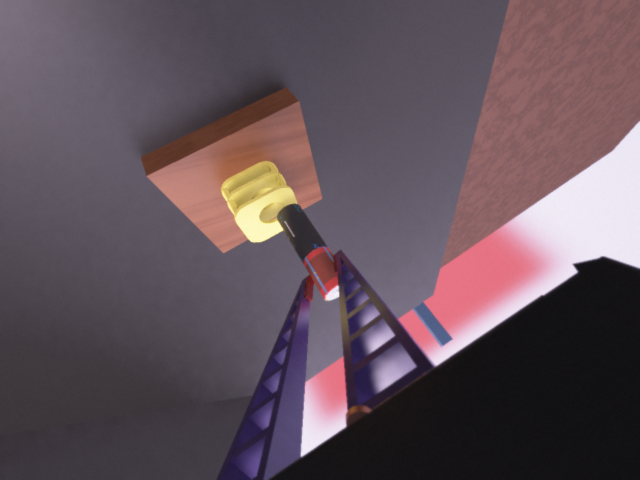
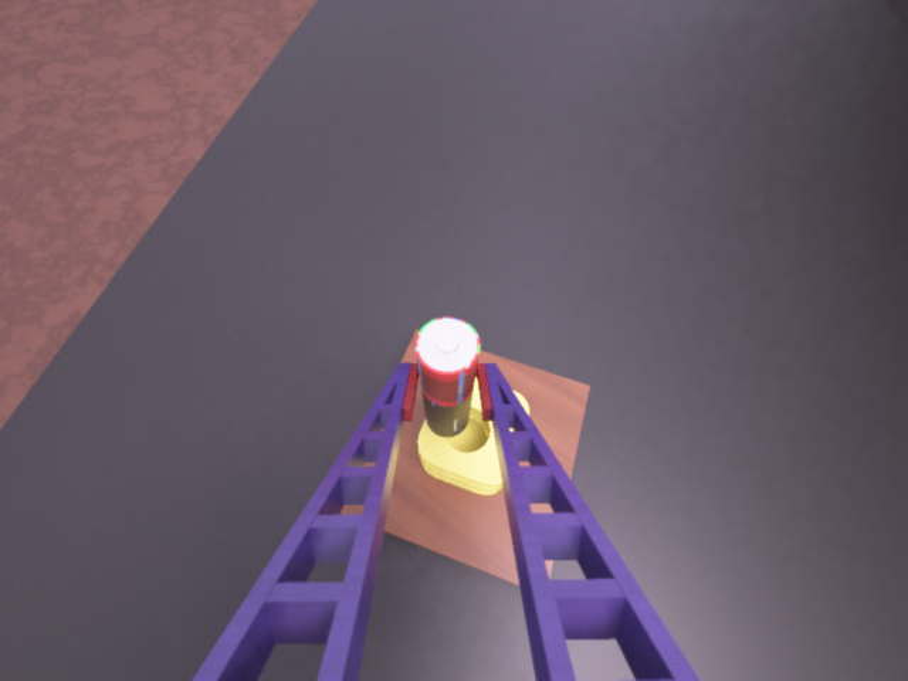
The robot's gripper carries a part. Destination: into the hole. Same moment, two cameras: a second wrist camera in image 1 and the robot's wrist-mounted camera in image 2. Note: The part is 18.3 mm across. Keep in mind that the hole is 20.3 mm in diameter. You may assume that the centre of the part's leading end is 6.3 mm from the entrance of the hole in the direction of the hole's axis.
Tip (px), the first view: (288, 213)
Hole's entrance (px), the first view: (273, 213)
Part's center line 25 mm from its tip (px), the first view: (305, 240)
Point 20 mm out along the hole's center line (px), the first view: (285, 234)
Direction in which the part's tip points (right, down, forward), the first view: [-0.49, -0.72, 0.49]
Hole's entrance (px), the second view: (467, 429)
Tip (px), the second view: (447, 416)
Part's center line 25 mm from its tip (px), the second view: (447, 394)
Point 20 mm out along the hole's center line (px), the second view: (469, 414)
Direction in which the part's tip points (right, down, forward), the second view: [-0.02, 0.49, 0.87]
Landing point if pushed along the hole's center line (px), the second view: (447, 420)
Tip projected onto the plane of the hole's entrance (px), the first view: (284, 207)
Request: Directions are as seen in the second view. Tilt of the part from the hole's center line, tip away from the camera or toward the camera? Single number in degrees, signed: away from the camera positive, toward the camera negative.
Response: 0
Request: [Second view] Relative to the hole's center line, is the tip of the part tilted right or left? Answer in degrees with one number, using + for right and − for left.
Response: 0
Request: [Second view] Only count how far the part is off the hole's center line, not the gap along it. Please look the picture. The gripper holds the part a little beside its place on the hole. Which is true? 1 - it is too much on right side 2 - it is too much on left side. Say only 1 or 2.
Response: 2
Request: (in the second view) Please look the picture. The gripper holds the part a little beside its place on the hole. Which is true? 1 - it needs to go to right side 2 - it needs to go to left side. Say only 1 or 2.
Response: 1
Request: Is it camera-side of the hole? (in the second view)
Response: No.
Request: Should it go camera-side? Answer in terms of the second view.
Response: Yes.
